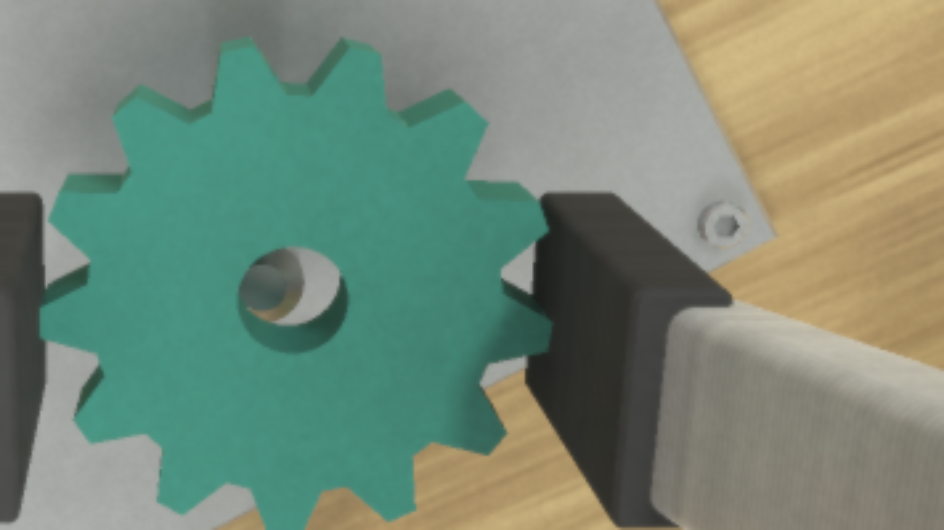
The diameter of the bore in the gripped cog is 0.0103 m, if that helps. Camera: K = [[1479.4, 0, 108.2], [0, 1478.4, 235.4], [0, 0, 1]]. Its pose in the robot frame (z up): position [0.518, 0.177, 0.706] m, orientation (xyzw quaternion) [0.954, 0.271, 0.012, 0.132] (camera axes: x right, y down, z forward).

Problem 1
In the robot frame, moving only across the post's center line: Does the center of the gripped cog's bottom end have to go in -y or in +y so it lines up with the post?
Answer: -y

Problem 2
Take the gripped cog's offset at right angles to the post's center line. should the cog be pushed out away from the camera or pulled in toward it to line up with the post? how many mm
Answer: pushed out away from the camera, 1.1 mm

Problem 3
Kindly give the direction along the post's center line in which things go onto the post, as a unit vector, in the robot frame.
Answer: [0.00, 0.00, -1.00]

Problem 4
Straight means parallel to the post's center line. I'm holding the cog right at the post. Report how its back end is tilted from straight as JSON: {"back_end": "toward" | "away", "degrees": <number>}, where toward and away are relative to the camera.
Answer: {"back_end": "toward", "degrees": 2}

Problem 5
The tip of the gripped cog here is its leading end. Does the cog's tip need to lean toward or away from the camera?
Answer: It needs to lean toward the camera.

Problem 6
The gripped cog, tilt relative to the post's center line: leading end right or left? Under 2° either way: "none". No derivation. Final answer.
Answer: none
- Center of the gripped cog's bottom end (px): (287, 275)
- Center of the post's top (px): (262, 288)
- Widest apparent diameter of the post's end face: 49 px
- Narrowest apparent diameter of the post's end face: 47 px
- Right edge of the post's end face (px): (286, 283)
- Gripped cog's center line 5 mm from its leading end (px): (290, 288)
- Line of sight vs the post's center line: 17°
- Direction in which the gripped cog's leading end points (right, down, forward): [0.07, -0.23, 0.97]
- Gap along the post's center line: 1.1 mm
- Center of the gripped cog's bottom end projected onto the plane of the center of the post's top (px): (287, 272)
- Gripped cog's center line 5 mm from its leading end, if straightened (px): (291, 290)
